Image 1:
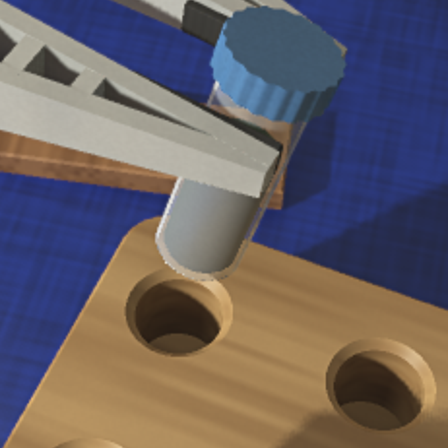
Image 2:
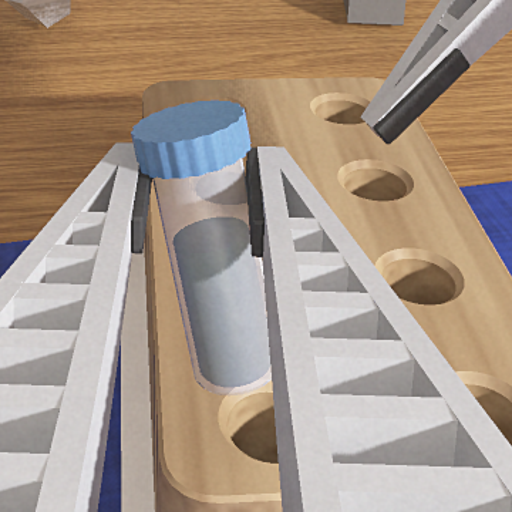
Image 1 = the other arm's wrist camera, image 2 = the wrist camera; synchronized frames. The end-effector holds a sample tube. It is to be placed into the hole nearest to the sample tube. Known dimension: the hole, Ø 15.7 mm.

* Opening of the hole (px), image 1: (179, 310)
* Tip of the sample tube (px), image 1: (197, 250)
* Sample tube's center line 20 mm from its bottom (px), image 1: (232, 169)
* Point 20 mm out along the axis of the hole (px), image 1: (181, 243)
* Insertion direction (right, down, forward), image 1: [-0.06, 0.59, 0.81]
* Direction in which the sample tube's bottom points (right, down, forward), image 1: [-0.30, 0.65, 0.70]
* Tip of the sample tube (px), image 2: (238, 370)
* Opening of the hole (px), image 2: (272, 418)
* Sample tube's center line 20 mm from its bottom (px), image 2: (216, 263)
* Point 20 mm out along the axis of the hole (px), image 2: (277, 325)
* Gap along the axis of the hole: 10.4 mm
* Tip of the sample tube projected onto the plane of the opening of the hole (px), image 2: (236, 418)
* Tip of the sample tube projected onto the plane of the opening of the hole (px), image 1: (195, 284)
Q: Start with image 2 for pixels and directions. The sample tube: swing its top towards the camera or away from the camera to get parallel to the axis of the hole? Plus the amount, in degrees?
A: 9° towards
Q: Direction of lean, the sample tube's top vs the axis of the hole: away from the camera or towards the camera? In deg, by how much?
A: 9° away
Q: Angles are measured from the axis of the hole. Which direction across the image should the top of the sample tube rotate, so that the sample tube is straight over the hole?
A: Right
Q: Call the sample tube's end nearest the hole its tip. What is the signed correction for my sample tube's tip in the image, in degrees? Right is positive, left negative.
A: -13°
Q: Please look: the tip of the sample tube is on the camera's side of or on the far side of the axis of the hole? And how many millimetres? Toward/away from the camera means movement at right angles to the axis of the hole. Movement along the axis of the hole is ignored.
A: 0.6 mm to the camera's side
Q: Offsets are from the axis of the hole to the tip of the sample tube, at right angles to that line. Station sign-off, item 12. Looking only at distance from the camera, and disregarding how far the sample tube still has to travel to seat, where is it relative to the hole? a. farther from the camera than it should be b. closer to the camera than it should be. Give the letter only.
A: b
